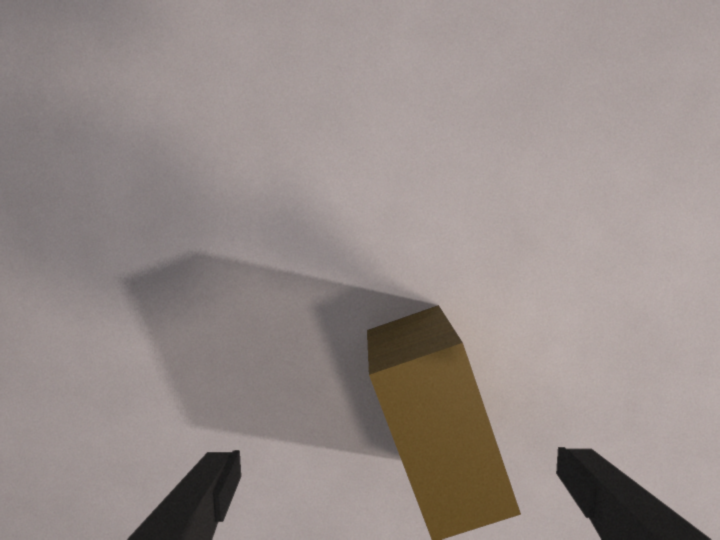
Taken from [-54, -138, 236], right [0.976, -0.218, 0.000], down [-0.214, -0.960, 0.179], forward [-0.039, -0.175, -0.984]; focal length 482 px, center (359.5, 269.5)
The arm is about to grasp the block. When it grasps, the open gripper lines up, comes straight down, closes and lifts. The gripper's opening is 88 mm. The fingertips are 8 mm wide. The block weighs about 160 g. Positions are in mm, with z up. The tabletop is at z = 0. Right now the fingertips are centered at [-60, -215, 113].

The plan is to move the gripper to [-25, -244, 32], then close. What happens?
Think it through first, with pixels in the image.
Open fingertips: [376, 402] and [570, 400]
Their height above the table: 32 mm
Way in: clear.
The fingers overlap it by 26 mm from their tips.
Width at the pads: 39 mm
Once gripped, the pads press on it about 5° from head-on.
Weight: about 160 g
Center of mass: [435, 412], 8 mm horizontally from the middle of where it's gripped
The pads can hold that.
Answer: It's held firmly, and lifts cleanly.
